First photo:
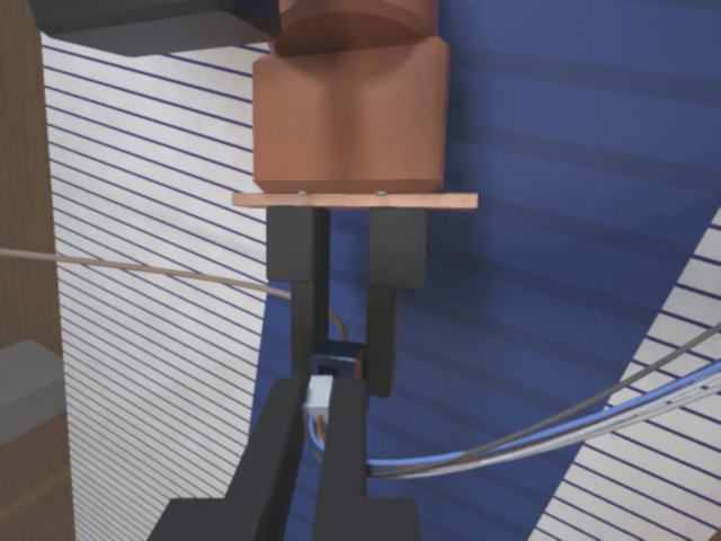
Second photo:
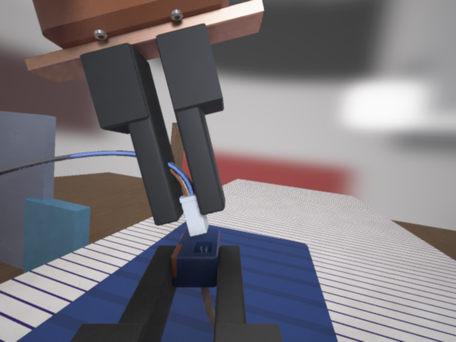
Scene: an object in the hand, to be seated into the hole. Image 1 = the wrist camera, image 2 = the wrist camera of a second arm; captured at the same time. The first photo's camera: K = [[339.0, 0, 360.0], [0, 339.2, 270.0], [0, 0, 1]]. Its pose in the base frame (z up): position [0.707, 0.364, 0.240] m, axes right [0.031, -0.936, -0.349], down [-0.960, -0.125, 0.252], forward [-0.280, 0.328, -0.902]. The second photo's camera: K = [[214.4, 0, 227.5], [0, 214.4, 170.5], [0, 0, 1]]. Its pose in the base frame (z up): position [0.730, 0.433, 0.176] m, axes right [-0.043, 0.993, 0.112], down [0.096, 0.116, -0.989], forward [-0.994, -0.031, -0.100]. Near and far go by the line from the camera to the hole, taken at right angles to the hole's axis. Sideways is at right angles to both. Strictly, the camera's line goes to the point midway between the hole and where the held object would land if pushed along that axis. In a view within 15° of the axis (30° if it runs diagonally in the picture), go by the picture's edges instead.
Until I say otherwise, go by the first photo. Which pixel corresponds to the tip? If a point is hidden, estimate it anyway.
[322, 388]
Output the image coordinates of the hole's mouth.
[327, 379]
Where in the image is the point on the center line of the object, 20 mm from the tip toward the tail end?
[316, 422]
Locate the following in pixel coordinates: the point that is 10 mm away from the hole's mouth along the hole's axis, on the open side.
[319, 392]
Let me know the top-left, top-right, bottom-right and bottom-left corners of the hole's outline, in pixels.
[317, 365], [337, 367], [338, 393], [318, 390]
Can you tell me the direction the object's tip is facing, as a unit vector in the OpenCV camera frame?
[0.01, -0.28, 0.96]
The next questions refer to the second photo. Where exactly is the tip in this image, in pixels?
[200, 230]
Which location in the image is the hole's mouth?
[203, 246]
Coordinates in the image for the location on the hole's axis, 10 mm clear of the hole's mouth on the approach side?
[203, 229]
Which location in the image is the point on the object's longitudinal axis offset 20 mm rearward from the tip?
[190, 194]
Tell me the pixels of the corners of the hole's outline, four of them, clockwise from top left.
[196, 241], [212, 241], [210, 252], [193, 252]
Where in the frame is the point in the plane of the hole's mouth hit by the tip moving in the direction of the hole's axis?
[200, 248]
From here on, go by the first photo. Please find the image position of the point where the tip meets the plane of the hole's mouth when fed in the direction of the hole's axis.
[330, 375]
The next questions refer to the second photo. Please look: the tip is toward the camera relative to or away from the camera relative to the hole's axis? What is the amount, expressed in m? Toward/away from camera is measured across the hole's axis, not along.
Toward, 0.0019 m
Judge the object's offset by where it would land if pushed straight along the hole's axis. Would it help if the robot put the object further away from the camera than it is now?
Yes
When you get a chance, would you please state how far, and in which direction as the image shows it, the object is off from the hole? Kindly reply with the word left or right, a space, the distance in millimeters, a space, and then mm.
left 1.6 mm
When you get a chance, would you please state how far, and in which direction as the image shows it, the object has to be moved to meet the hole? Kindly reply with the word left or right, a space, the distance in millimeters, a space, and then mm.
right 1.6 mm
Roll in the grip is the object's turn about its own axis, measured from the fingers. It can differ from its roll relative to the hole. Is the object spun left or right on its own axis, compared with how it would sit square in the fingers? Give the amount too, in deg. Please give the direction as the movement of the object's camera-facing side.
0°
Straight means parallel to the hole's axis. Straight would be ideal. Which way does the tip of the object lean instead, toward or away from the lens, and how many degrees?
Toward the lens, 4°
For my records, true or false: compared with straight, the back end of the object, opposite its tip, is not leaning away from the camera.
False
